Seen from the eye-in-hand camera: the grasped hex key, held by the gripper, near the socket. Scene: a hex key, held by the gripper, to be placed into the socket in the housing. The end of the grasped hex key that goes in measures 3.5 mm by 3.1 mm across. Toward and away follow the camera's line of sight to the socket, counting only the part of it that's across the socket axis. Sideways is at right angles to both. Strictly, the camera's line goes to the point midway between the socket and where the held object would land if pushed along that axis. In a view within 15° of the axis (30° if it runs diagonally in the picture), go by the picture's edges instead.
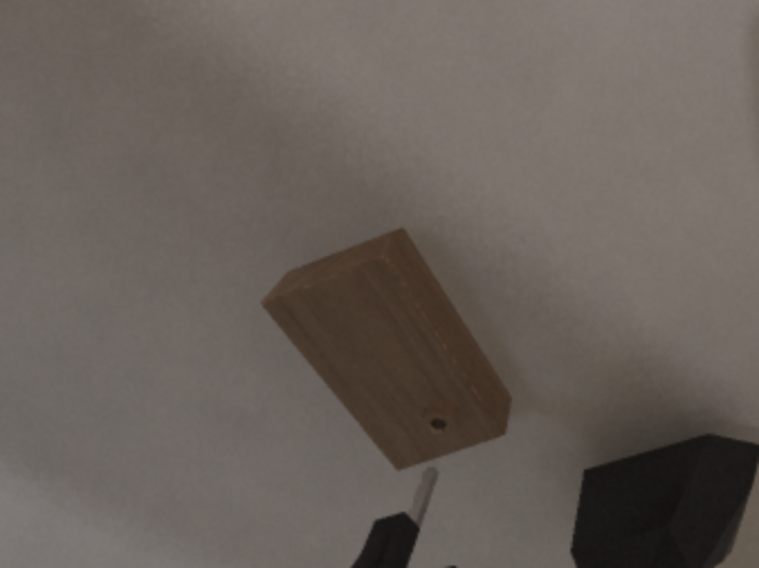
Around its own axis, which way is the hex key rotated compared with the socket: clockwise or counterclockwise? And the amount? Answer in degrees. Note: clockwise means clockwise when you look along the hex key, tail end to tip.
Hard to tell from this view: somewhere between 5° clockwise and 43° counterclockwise. I'd look again from closer, or from another side.
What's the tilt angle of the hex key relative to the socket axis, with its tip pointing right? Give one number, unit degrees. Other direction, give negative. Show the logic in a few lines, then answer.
Tip at (431, 471)
10 mm back along its center line: (417, 510)
If it were straight, that would be at (420, 509)
The difference has a component of 2.3 px left
At about 4.9 px/mm, that's 2.3 / 4.9 = 0.5 mm
Its tail end leans asin(0.5 / 10) = 3° that way, so its tip points right
Final answer: 3
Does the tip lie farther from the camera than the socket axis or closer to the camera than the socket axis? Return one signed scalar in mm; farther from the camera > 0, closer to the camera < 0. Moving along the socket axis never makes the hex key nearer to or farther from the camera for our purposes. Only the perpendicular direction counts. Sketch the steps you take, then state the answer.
Tip at (431, 471), socket at (437, 425)
Gap along the axis ≈ 11.8 mm
Pushed straight in, it lands at (443, 431)
Its miss has a component of 4.8 px farther from the camera
Scale that way ≈ 3.09 px/mm
Offset = 4.8 / 3.09 = 1.6 mm
Final answer: 1.6
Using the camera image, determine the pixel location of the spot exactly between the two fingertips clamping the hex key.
(423, 550)
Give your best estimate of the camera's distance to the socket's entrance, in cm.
16.0 cm
